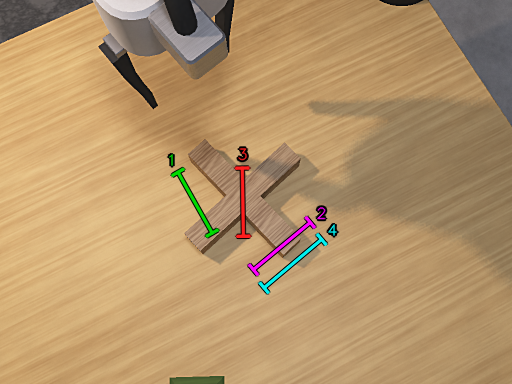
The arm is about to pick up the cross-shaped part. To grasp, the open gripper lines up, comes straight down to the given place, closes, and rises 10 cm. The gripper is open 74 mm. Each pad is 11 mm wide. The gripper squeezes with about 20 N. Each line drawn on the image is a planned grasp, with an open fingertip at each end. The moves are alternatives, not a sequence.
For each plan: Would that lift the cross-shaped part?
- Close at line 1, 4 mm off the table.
No.
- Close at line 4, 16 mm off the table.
No.
